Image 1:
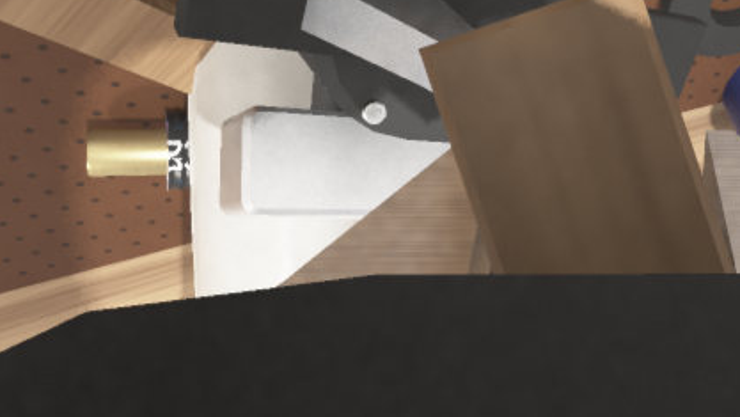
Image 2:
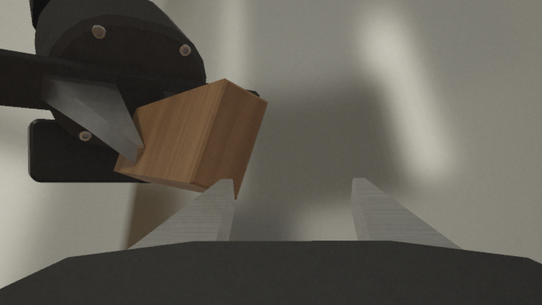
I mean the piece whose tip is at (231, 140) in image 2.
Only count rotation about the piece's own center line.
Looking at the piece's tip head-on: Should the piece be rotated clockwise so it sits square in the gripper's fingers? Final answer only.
no
